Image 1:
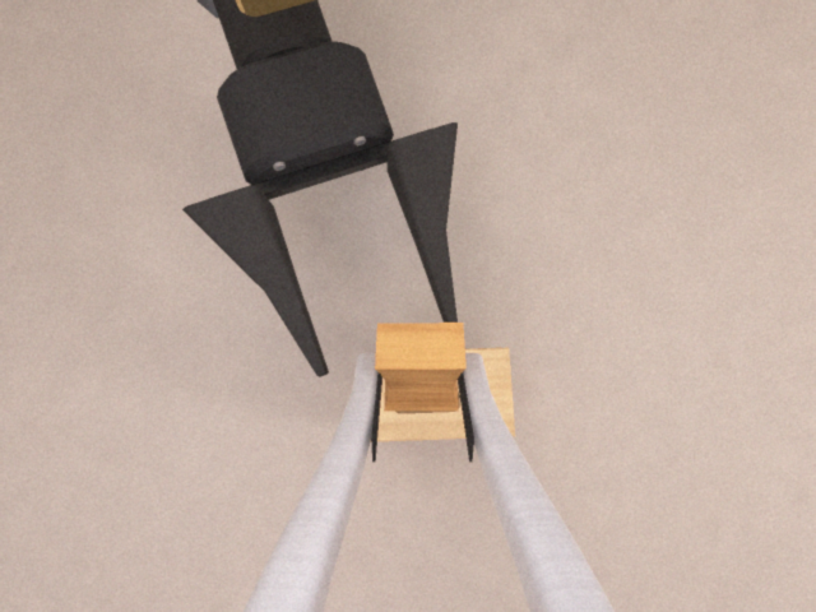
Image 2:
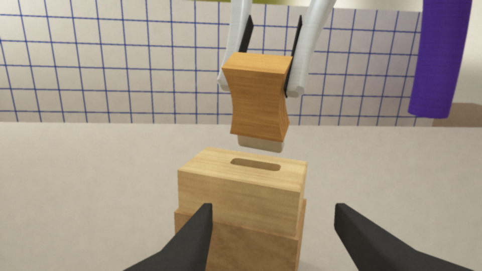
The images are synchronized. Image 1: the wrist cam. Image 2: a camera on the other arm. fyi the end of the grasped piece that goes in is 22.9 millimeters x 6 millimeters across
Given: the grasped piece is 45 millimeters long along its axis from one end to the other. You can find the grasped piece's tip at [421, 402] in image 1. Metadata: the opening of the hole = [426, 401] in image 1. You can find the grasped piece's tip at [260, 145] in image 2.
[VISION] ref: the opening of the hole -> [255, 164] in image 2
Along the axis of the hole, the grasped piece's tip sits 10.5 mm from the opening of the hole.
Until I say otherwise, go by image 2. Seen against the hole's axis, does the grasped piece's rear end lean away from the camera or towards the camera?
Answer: Towards

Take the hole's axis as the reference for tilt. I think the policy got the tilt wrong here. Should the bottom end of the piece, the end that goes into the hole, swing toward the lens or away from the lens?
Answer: toward

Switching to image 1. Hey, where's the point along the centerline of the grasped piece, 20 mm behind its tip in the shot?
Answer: [420, 380]

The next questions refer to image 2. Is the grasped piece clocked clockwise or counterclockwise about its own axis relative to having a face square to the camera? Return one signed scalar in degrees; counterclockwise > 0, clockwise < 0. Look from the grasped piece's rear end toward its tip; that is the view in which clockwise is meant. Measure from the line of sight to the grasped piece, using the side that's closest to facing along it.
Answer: -18

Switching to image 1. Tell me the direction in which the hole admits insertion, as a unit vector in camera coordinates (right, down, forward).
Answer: [0.00, 0.17, 0.98]

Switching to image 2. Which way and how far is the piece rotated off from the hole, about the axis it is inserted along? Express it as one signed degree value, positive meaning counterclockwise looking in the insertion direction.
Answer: -2°

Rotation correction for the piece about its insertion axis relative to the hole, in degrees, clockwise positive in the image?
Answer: -2

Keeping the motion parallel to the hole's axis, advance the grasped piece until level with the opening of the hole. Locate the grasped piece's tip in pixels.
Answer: [259, 164]

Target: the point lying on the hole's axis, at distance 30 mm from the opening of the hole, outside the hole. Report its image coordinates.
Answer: [258, 107]

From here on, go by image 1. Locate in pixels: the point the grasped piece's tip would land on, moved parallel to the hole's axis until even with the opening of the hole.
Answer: [420, 401]

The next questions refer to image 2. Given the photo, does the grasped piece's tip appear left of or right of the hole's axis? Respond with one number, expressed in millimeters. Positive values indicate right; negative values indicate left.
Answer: +2

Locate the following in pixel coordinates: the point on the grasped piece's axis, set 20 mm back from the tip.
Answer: [259, 113]

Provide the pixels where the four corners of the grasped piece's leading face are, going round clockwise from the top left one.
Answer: [242, 138], [283, 145], [280, 153], [238, 145]

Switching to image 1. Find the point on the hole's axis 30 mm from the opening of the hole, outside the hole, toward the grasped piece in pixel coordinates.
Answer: [429, 404]

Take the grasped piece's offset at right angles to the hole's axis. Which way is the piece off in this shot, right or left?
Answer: It's off to the left.

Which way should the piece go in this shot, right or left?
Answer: It should go right.

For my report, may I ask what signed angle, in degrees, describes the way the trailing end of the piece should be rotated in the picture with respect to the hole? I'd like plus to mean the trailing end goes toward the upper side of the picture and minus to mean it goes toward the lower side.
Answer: -23°

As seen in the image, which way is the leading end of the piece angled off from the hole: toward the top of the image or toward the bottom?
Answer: bottom
